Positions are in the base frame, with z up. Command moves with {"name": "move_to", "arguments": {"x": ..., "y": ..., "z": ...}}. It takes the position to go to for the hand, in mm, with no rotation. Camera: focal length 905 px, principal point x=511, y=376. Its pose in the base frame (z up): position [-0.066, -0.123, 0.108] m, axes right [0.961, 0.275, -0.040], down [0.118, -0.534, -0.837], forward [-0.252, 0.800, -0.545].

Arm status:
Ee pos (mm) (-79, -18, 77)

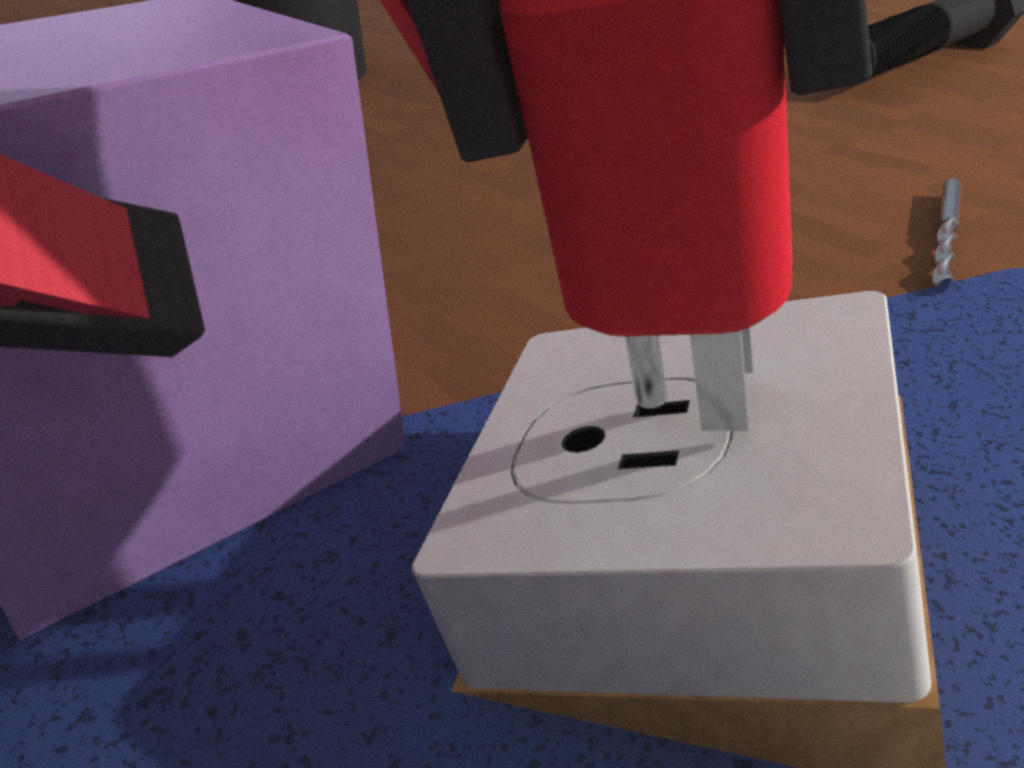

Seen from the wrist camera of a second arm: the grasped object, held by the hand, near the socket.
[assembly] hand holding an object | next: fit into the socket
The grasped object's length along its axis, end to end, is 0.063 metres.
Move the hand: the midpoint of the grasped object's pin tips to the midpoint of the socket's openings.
{"name": "move_to", "arguments": {"x": -89, "y": -22, "z": 72}}

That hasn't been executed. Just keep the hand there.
{"name": "move_to", "arguments": {"x": -79, "y": -18, "z": 77}}
